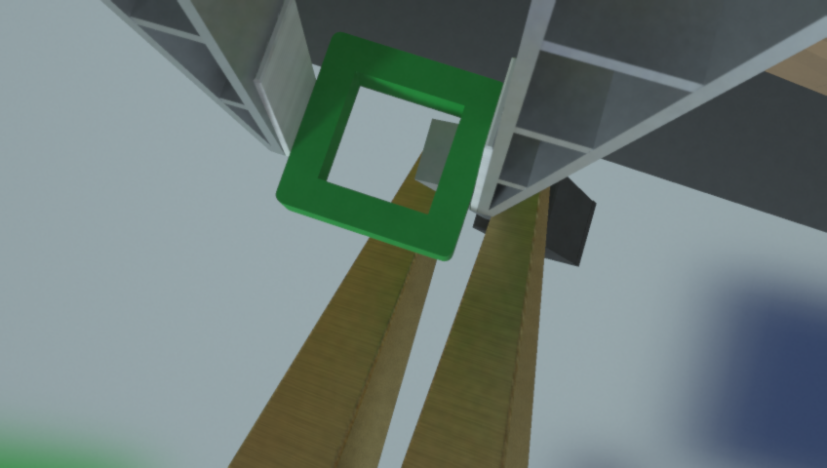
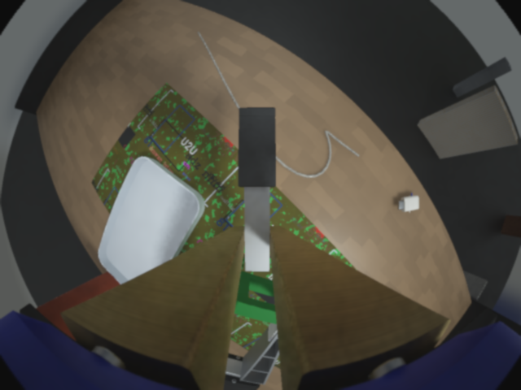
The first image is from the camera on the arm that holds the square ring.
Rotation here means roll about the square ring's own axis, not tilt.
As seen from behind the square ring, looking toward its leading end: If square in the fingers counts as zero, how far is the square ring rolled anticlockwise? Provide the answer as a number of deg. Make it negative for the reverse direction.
-2
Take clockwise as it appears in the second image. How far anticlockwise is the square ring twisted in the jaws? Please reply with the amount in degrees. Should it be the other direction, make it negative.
2
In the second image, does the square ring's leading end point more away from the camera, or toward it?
toward
